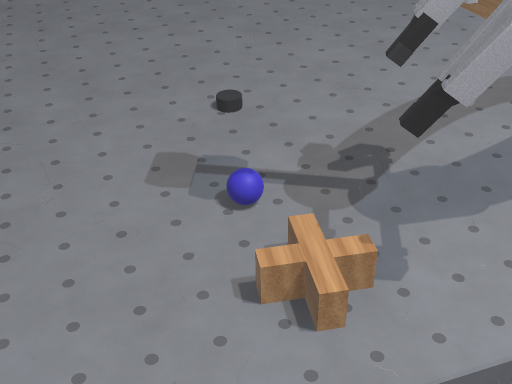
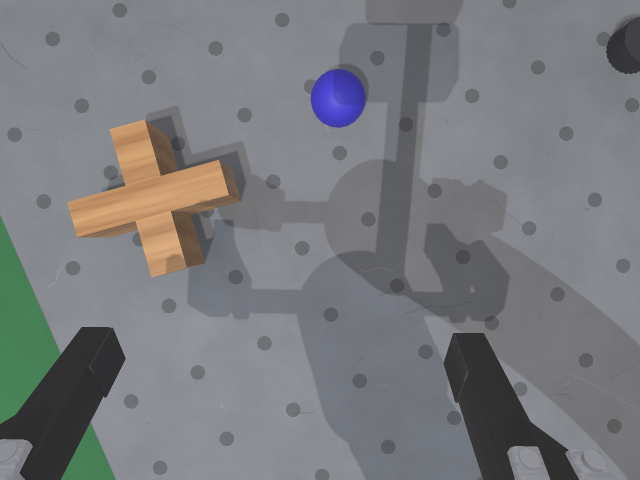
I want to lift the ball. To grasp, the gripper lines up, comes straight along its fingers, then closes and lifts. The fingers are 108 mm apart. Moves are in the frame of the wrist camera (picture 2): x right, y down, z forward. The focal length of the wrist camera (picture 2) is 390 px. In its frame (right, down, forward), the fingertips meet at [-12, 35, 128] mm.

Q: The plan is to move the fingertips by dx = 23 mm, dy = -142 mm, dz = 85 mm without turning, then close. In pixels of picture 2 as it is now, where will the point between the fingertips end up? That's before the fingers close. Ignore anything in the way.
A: [340, 44]

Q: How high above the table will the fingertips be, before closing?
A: 37 mm

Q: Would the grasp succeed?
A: No
